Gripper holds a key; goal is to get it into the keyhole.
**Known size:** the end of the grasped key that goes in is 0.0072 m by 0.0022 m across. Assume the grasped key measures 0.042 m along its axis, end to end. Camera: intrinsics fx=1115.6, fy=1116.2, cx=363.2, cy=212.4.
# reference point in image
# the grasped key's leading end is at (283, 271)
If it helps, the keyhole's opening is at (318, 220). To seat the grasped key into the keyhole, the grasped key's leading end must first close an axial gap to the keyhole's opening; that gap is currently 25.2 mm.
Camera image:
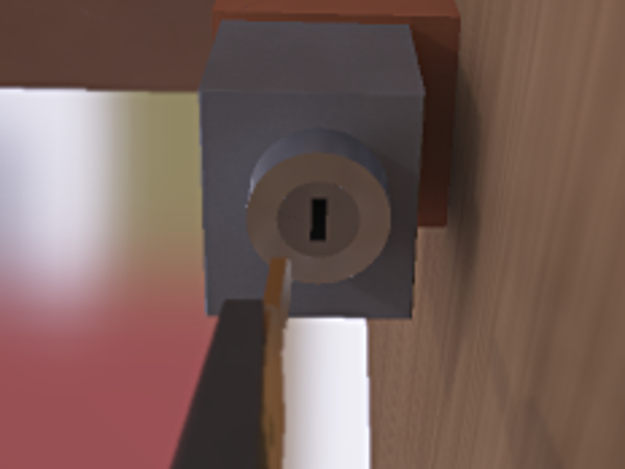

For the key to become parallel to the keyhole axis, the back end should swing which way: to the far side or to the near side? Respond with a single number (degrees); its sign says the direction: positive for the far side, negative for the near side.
2
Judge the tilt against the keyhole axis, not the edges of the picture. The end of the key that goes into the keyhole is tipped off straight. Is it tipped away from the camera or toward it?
away
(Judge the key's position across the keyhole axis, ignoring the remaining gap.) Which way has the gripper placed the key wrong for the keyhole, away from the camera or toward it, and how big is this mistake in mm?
Toward the camera, 3.9 mm.
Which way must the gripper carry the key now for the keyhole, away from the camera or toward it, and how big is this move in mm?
Away from the camera, 3.9 mm.
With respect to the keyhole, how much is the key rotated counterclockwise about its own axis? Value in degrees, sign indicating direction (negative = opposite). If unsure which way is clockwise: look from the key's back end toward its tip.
4
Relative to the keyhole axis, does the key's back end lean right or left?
Left
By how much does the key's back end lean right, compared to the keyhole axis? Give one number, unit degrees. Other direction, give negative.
-2
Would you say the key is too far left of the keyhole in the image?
Yes
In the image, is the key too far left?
Yes
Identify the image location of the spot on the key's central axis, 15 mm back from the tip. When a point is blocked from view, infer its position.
(274, 325)
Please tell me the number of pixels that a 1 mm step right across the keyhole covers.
6.3
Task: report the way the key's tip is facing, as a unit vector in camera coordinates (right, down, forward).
[0.01, -0.39, 0.92]
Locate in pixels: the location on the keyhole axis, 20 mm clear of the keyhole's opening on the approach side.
(317, 280)
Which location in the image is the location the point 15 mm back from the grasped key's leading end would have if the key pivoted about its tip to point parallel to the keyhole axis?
(278, 328)
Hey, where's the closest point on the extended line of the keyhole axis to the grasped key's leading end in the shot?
(316, 298)
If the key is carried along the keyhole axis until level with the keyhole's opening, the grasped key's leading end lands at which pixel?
(289, 195)
